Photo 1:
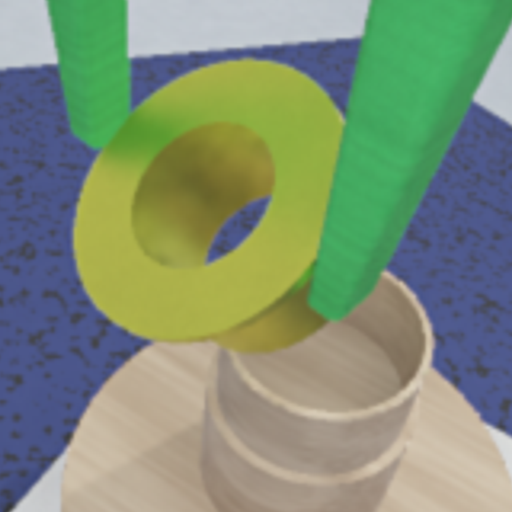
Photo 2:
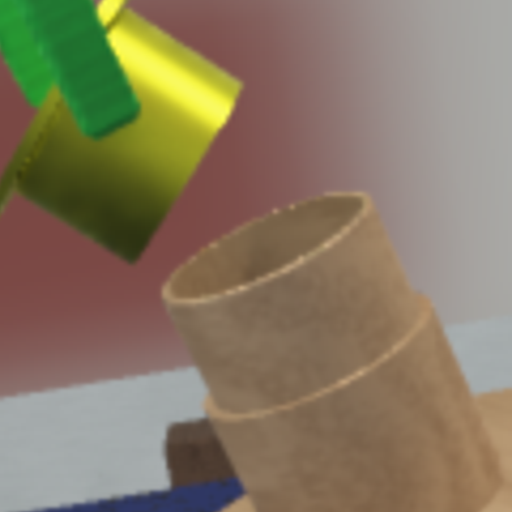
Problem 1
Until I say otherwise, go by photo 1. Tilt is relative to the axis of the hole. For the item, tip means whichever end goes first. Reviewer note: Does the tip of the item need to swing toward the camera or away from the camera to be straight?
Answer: The tip needs to swing 20° toward the camera.
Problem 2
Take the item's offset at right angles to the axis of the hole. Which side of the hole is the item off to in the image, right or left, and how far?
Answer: Left, 12 mm
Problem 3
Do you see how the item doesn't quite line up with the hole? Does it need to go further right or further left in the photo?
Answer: It needs to go further right.
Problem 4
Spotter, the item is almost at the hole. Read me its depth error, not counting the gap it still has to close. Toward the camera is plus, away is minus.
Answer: -2 mm
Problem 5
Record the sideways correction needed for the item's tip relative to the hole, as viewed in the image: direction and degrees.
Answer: Left, 27°
